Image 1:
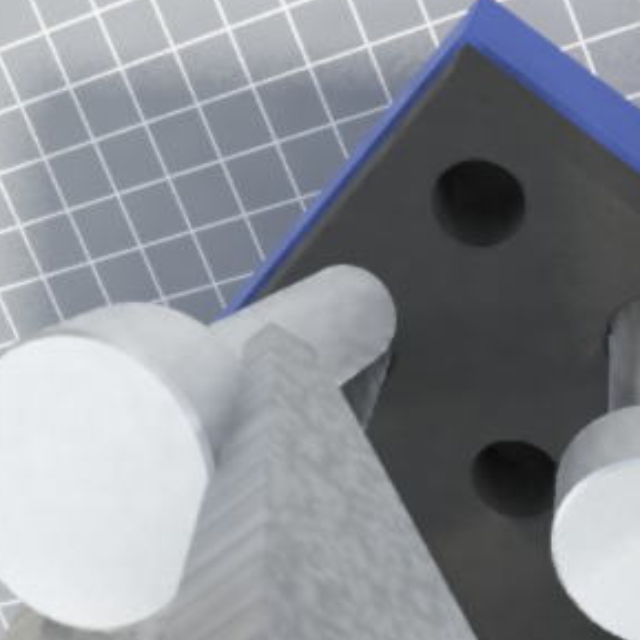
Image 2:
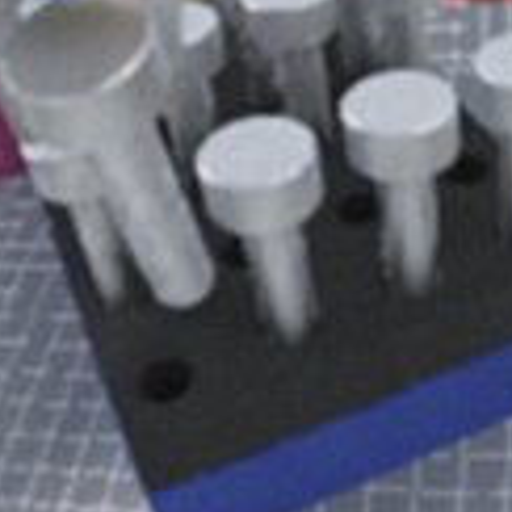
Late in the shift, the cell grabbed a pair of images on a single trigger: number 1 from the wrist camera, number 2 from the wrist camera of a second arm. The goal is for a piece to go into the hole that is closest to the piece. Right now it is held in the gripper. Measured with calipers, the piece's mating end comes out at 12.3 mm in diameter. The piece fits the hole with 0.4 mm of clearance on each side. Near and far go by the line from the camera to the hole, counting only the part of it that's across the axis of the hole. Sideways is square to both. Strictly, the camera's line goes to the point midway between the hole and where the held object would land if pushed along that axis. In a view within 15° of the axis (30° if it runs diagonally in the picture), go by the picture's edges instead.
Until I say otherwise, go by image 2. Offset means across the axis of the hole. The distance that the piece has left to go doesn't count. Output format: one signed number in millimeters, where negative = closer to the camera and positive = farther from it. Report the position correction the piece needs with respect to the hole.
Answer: 7.4
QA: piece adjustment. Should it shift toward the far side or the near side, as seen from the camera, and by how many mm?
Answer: Far side, 7.4 mm
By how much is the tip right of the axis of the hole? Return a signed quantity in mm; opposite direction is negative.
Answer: 10.2
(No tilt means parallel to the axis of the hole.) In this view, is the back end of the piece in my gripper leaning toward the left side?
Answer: Yes
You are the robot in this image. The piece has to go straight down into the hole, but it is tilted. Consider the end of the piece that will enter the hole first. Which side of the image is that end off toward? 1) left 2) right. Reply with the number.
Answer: 2
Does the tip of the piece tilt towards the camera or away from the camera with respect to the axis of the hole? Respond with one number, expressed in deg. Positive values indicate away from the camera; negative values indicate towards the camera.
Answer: 14
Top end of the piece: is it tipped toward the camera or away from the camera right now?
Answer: toward
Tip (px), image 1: (346, 315)
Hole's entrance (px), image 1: (477, 205)
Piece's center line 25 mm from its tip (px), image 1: (271, 361)
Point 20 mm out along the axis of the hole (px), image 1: (460, 261)
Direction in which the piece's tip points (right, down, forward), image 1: [0.42, -0.02, 0.91]
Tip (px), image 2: (182, 278)
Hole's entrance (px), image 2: (164, 378)
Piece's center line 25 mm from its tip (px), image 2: (148, 204)
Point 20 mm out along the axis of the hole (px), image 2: (141, 315)
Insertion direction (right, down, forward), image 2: [0.09, 0.71, 0.70]
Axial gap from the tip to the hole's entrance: 32.4 mm
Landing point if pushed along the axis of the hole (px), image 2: (216, 386)
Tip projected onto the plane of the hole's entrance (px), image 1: (390, 217)
